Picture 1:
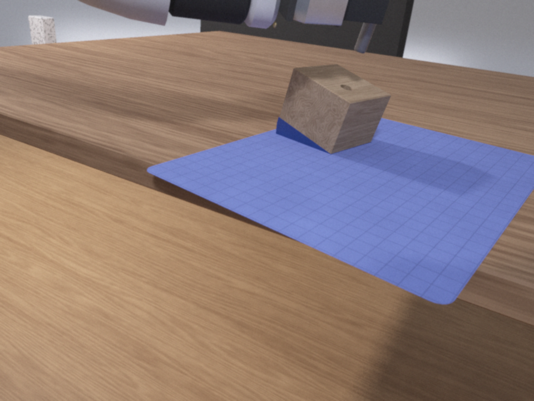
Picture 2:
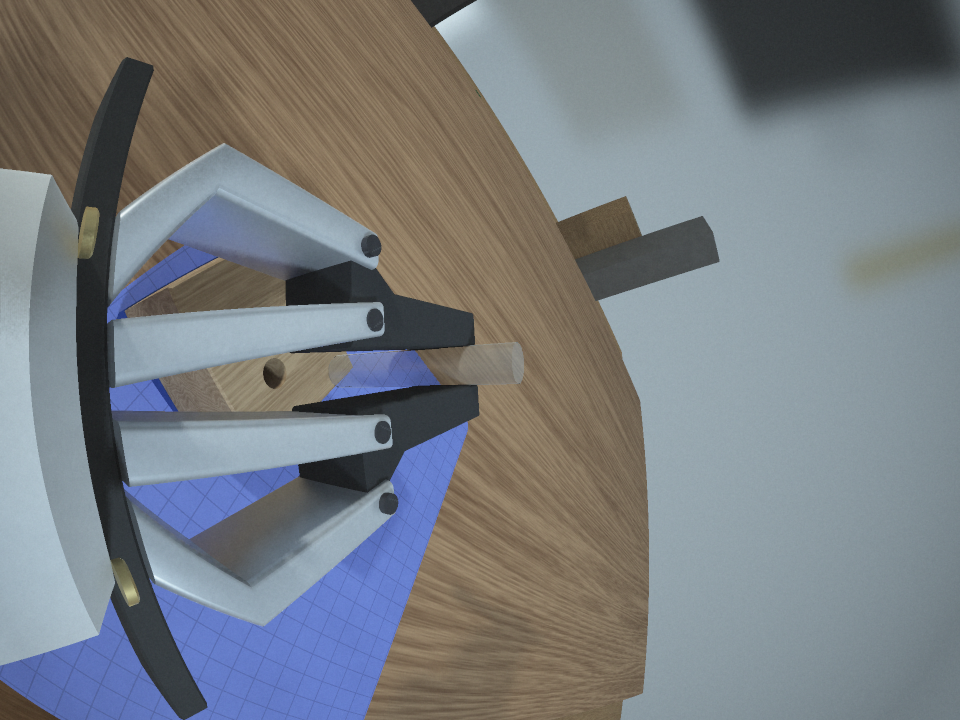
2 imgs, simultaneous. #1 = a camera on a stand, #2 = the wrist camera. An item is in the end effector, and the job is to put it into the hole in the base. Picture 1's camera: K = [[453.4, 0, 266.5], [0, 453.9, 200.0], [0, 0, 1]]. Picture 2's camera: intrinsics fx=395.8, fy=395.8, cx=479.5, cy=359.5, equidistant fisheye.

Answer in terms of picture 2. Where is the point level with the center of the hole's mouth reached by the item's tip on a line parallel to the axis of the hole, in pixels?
(274, 374)
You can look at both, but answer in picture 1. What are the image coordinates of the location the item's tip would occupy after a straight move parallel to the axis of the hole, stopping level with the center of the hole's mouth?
(346, 87)
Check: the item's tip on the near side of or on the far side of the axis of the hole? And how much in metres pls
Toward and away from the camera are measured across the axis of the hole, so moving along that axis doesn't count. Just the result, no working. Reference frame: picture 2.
near side, 0.0005 m
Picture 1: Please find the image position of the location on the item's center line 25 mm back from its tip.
(368, 26)
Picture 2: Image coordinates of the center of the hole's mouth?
(275, 373)
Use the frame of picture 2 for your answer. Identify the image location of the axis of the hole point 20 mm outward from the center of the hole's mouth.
(305, 372)
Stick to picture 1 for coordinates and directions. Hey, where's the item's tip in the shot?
(359, 51)
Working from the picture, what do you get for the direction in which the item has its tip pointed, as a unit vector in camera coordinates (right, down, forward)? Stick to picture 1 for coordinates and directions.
[-0.24, 0.78, 0.57]
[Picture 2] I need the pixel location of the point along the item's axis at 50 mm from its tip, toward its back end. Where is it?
(461, 365)
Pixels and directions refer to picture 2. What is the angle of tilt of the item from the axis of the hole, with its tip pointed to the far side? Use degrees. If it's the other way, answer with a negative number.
0
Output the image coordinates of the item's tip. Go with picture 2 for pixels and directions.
(338, 371)
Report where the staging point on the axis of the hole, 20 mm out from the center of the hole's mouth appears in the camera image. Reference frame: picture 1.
(353, 69)
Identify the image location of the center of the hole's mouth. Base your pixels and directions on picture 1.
(346, 87)
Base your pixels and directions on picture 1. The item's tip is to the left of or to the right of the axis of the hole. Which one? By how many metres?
left, 0.0003 m
